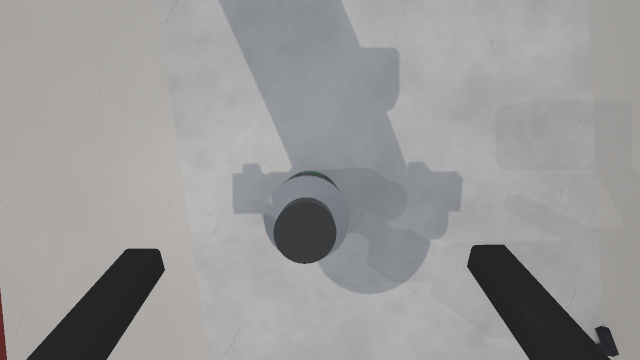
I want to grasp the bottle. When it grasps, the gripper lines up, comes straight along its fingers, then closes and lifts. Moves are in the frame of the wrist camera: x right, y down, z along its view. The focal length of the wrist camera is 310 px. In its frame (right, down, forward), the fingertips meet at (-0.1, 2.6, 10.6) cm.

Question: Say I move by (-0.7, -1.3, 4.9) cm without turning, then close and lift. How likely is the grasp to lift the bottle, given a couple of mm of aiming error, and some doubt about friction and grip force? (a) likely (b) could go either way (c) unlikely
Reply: a
